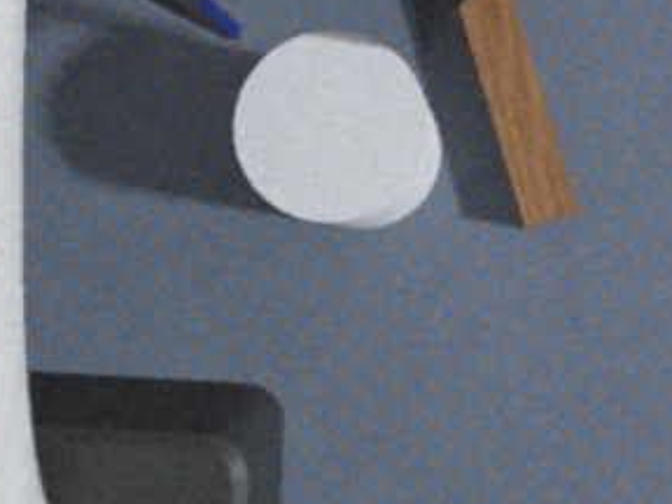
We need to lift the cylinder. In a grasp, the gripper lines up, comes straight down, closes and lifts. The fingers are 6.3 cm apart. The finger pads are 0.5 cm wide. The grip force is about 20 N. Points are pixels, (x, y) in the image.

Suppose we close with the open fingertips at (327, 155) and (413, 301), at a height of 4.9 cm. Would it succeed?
No
